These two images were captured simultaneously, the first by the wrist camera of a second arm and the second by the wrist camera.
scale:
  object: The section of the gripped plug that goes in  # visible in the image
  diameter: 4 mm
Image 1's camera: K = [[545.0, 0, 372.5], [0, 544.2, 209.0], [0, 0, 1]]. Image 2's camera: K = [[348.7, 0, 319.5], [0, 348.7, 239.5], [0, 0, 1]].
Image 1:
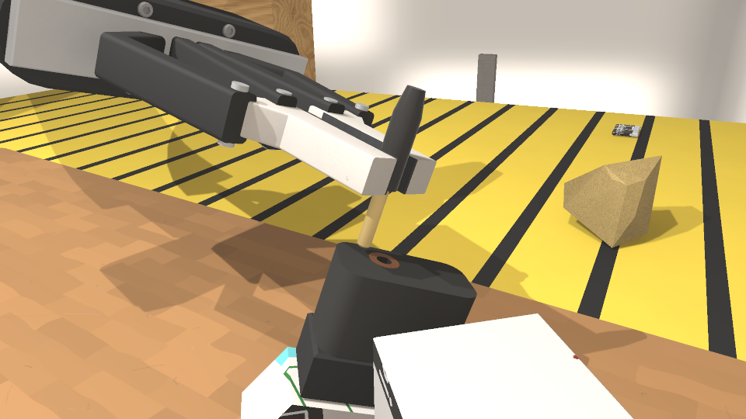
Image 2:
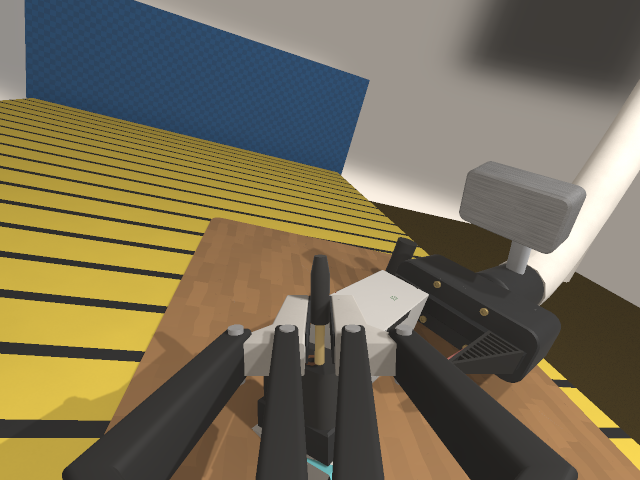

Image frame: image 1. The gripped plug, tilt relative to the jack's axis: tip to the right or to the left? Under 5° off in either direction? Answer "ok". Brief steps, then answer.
Tip at [363, 245]
30 mm back along its center line: [397, 143]
If it were straight, that would be at [398, 143]
The difference has a component of 0.7 px to the left
At about 3.86 px/mm, that's 0.7 / 3.86 = 0.2 mm
Its back end leans asin(0.2 / 30) = 0° that way
Final answer: ok
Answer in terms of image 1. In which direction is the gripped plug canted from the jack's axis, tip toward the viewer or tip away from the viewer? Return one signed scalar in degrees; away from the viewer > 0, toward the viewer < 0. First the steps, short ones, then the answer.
If it were straight, the gripped plug would be seen about 68° from end-on
It's seen about 68° from end-on
Its back end leans 68 - 68 = 0°
Final answer: 0
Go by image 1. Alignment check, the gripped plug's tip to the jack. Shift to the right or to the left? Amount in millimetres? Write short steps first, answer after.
Tip at [363, 245], jack at [384, 260]
Gap along the axis ≈ 1.6 mm
Pushed straight in, it lands at [361, 251]
Its miss has a component of 24.6 px to the left
Scale that way ≈ 3.63 px/mm
Offset = 24.6 / 3.63 = 6.8 mm
Final answer: Right, 6.8 mm
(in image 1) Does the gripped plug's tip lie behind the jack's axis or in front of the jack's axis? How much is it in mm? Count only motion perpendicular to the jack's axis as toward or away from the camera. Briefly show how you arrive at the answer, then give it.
Image 1: tip at [363, 245], jack at [384, 260]
Image 2: tip at [319, 363], jack at [312, 360]
Let g be the gap along the axis, d the offset away from image 1's camera, and s the offset to the right in image 1
s ≈ -6.8 mm
In image 1 it looks 1.8 mm out along the axis: 0.93 g + 0.38 d + 0.01 s = 1.8
In image 2 it looks 3.0 mm across the axis (right is positive): -0.84 d - 0.55 s = 3.0
Solving: g = 1.6 mm, d = 0.9 mm
Final answer: Behind, 0.9 mm
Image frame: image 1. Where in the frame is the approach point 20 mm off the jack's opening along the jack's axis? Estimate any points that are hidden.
[408, 194]
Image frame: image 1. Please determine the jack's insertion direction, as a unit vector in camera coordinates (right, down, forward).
[-0.31, 0.90, 0.30]
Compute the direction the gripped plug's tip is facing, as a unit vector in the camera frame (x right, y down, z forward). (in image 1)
[-0.30, 0.90, 0.30]
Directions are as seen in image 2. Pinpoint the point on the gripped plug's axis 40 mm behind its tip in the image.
[320, 268]
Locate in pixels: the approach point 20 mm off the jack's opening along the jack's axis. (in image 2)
[312, 315]
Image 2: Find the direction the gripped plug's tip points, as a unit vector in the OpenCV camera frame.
[-0.01, 0.99, 0.16]
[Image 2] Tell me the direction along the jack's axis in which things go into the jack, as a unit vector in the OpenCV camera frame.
[0.00, 0.99, 0.16]
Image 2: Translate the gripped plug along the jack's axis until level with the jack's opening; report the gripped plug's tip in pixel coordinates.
[319, 367]
